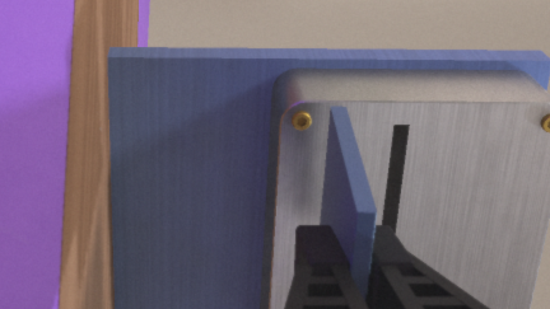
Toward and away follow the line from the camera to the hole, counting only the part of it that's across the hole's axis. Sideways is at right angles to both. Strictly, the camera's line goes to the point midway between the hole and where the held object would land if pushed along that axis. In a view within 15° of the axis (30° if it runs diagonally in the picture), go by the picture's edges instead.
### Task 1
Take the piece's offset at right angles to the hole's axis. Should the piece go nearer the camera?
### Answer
No
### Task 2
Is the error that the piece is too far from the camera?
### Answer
No
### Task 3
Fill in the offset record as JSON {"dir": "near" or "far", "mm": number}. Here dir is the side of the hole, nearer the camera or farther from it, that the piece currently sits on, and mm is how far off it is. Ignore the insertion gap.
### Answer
{"dir": "near", "mm": 19.2}
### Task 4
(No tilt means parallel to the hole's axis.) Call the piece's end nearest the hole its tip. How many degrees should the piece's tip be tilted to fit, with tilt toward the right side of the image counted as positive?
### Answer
-3°
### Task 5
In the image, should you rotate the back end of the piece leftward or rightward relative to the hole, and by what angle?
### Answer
Rightward, 3°
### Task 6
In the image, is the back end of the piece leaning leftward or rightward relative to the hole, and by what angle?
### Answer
Leftward, 3°
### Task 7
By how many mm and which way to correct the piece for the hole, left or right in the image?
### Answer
14.0 mm right
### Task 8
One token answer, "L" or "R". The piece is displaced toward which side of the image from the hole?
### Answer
L
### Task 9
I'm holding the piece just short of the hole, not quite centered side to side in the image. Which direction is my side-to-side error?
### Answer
Leftward.
